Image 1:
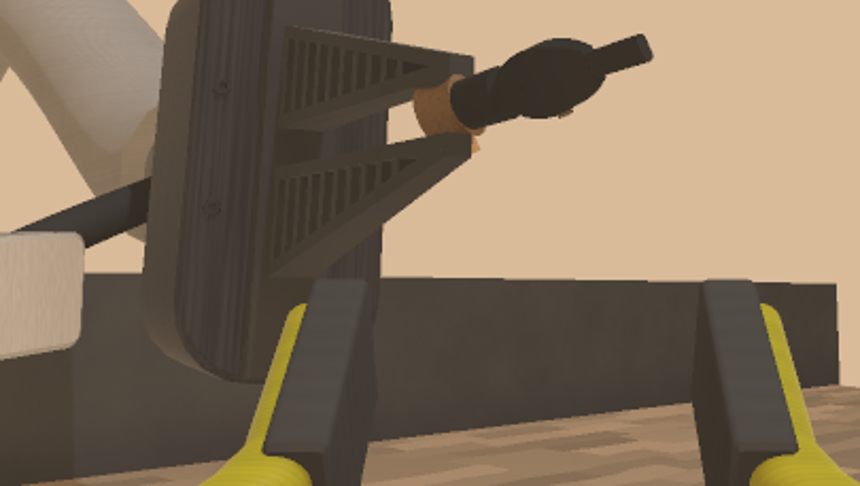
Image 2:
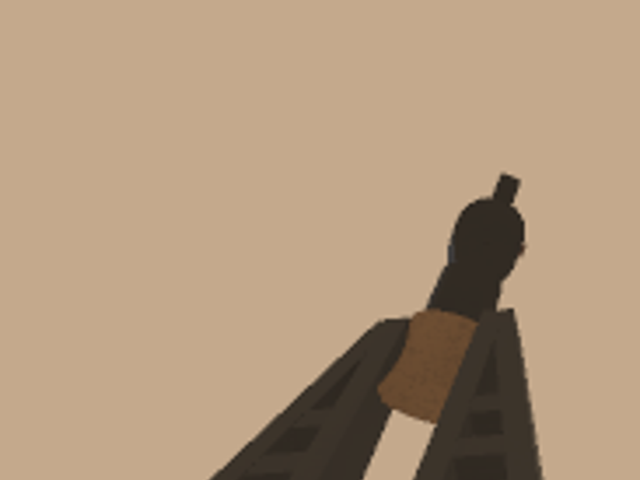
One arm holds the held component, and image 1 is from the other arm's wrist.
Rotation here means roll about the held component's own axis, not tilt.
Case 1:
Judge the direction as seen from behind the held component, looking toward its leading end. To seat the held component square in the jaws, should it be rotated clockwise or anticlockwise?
Anticlockwise

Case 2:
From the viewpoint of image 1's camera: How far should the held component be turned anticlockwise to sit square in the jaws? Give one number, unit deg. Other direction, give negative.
-29
